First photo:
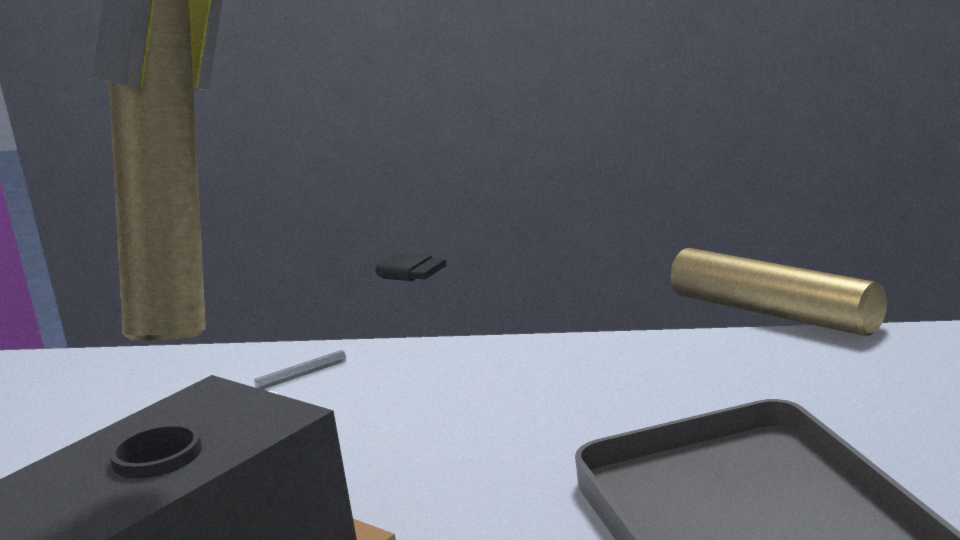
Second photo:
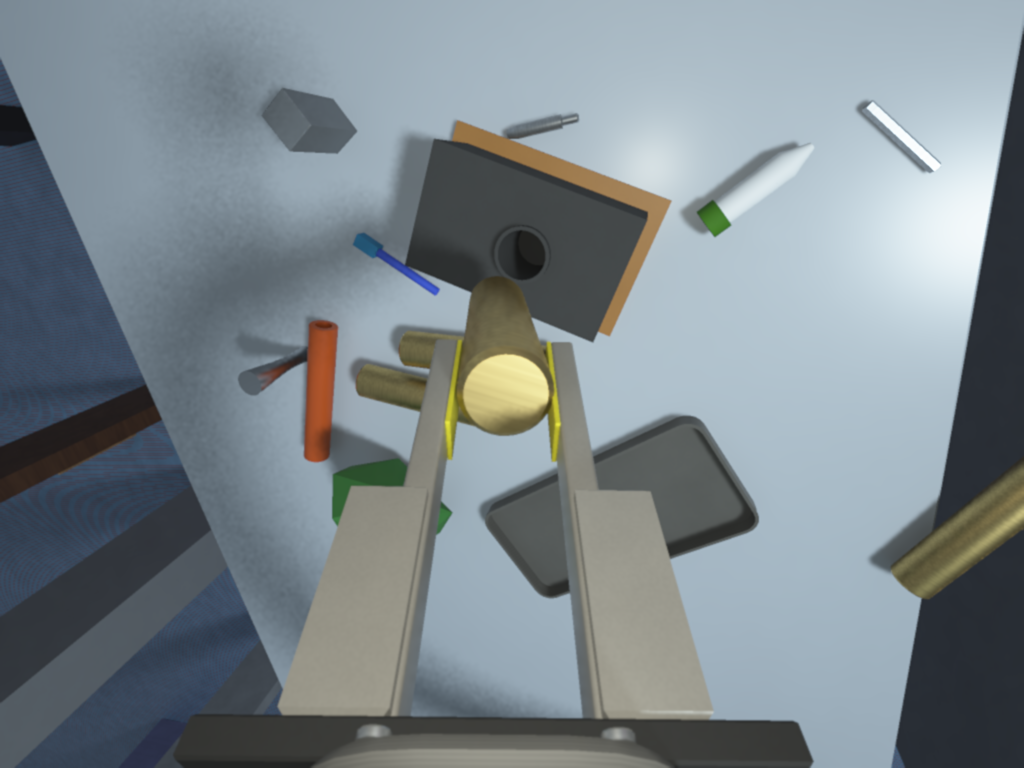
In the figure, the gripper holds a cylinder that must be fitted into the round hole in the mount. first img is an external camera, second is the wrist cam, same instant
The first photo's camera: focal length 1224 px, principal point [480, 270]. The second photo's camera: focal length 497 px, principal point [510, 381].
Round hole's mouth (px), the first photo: [154, 444]
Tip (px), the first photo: [164, 336]
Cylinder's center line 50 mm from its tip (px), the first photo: [157, 196]
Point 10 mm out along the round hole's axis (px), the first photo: [149, 420]
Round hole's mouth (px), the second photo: [521, 255]
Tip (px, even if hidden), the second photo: [497, 303]
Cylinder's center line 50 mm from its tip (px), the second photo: [499, 328]
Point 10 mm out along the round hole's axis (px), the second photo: [517, 258]
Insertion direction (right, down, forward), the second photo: [0.25, -0.38, 0.89]
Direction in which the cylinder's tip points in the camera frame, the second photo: [-0.05, -0.36, 0.93]
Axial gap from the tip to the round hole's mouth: 45.7 mm
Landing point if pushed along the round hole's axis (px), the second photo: [517, 284]
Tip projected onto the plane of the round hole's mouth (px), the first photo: [190, 450]

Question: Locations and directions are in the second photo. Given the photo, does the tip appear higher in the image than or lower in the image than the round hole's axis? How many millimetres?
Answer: Lower, 17.4 mm

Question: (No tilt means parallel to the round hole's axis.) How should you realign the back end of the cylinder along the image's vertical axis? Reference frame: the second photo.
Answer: Tilt it down

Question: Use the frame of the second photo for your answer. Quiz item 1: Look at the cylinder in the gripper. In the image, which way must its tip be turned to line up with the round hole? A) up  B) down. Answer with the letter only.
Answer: A

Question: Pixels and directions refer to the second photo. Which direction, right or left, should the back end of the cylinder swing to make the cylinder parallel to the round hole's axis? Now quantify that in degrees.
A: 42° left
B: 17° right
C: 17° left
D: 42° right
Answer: C

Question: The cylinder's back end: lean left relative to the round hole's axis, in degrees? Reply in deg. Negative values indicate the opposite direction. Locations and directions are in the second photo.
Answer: -17

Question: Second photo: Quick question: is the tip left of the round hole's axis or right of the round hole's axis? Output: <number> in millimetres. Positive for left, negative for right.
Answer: 2.0

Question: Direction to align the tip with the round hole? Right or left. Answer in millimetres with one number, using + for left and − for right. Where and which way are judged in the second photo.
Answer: -2.0

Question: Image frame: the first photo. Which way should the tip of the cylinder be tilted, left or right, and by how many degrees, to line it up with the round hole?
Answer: Right, 10 degrees
